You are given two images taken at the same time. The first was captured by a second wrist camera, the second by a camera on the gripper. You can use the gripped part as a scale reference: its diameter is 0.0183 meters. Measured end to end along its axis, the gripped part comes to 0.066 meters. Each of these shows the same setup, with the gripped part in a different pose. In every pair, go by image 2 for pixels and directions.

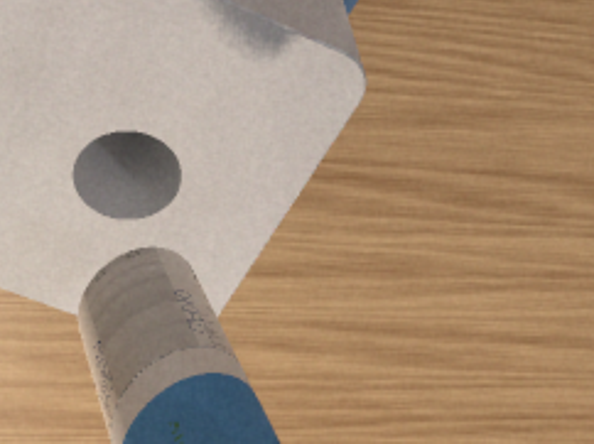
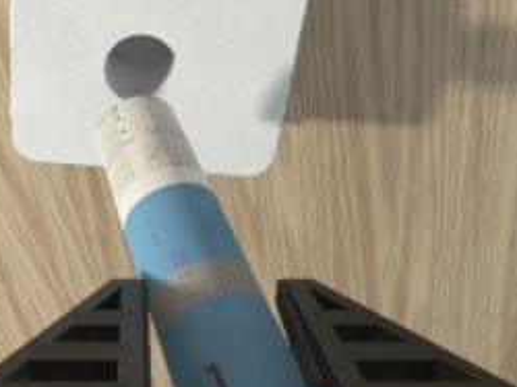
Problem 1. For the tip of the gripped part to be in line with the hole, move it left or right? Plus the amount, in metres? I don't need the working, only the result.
Right, 0.001 m
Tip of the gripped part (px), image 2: (136, 128)
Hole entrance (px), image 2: (141, 70)

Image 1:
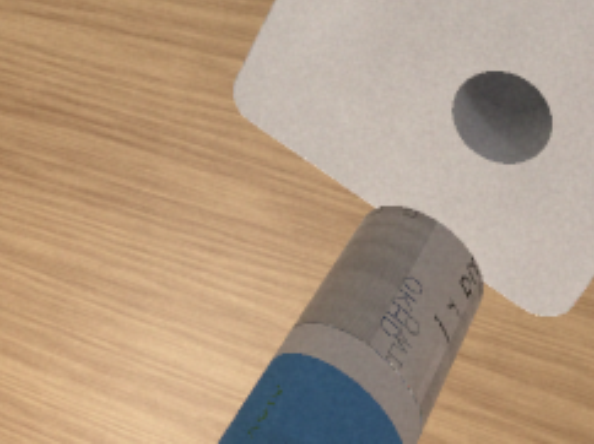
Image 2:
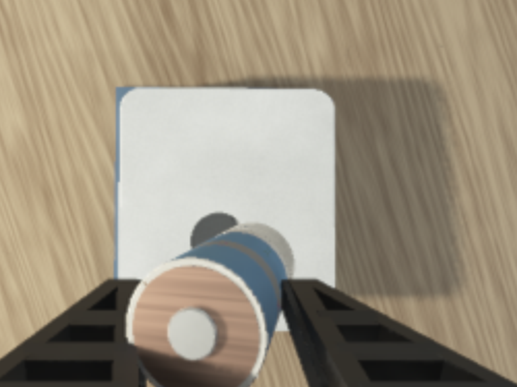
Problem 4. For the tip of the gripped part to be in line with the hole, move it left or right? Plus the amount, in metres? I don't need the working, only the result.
0.000 m
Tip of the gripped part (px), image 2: (254, 262)
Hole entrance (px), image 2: (218, 241)

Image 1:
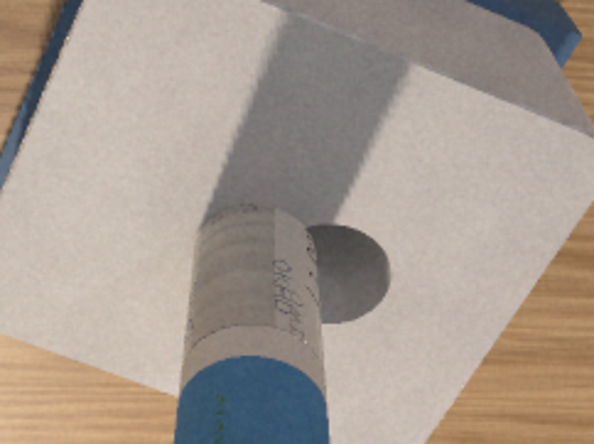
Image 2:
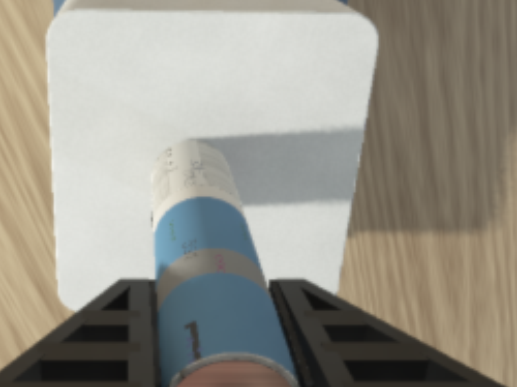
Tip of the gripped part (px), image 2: (190, 175)
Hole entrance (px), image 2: (190, 219)

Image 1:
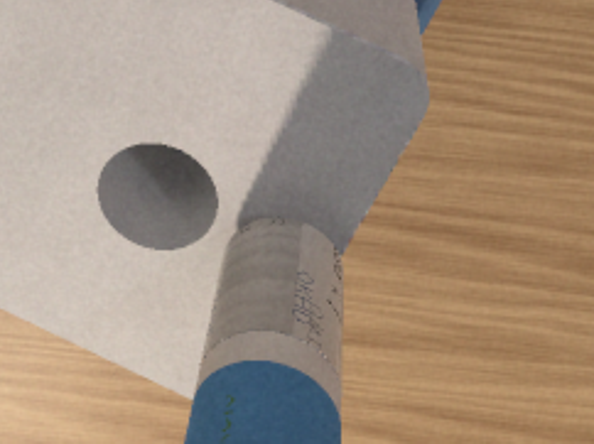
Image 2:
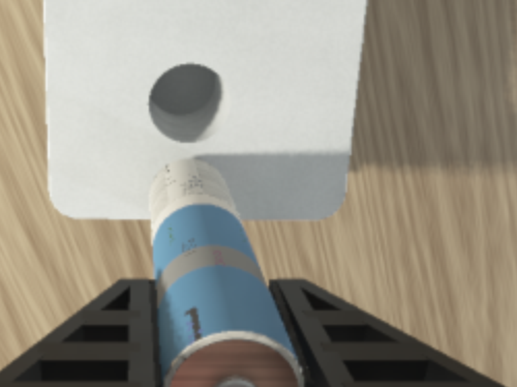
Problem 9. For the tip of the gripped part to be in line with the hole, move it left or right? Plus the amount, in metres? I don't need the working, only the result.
Right, 0.006 m
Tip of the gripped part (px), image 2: (188, 194)
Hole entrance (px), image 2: (189, 104)
